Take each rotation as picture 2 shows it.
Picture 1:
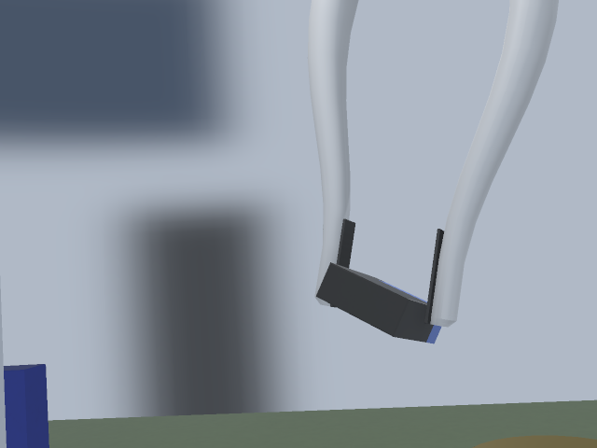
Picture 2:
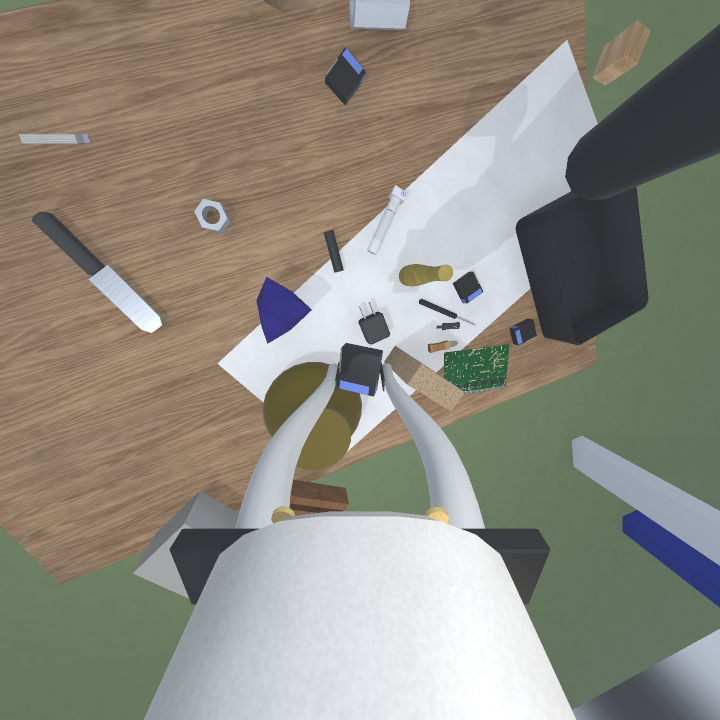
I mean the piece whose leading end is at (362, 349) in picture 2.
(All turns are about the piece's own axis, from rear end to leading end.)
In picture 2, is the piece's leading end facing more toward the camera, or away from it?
toward
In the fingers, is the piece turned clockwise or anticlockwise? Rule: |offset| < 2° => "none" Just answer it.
clockwise
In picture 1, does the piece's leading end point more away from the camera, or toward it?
toward
